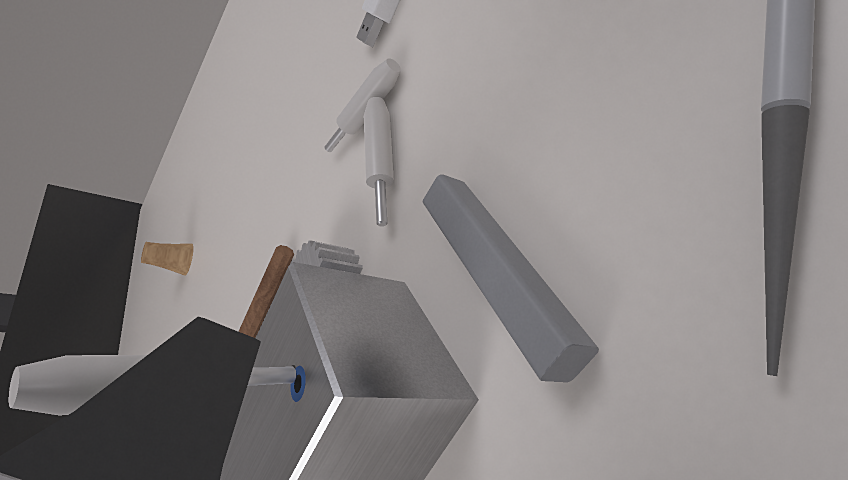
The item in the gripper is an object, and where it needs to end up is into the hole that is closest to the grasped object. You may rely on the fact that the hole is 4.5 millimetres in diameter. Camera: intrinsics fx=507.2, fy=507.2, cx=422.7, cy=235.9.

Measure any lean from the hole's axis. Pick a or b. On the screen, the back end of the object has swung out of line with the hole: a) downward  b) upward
a
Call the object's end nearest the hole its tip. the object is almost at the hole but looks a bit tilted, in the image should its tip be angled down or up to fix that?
its tip should be angled down.
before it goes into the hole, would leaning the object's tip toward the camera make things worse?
no
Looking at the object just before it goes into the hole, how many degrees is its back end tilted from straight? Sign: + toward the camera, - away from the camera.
+10°
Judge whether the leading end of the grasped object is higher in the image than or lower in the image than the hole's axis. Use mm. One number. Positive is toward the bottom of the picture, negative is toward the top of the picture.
-2
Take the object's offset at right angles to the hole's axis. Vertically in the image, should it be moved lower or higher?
Lower
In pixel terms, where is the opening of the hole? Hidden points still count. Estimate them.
(298, 383)
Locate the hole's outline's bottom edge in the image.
(297, 393)
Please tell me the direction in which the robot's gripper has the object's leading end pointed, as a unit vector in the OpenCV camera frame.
[0.67, 0.16, 0.72]
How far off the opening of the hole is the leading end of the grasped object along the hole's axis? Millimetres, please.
2 mm
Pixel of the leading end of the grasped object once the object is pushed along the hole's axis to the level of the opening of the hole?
(299, 375)
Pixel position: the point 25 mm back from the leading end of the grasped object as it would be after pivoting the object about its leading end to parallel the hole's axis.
(186, 369)
